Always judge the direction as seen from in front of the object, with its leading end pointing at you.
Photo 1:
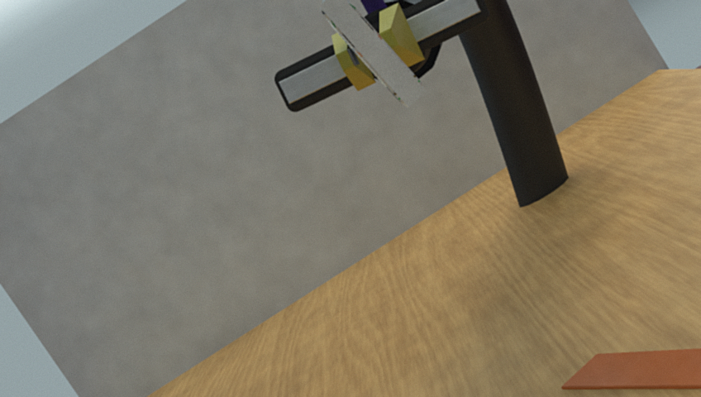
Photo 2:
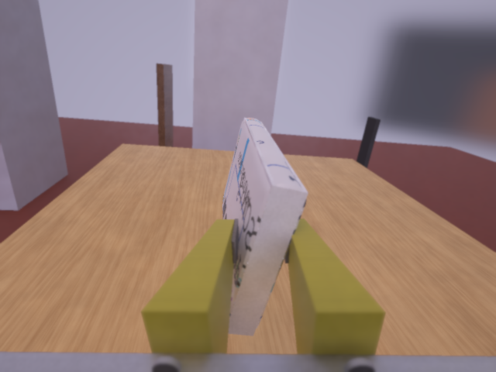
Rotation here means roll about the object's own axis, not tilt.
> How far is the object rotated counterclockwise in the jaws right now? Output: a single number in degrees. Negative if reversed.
16

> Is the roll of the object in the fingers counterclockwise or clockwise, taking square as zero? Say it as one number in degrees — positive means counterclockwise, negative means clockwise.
16
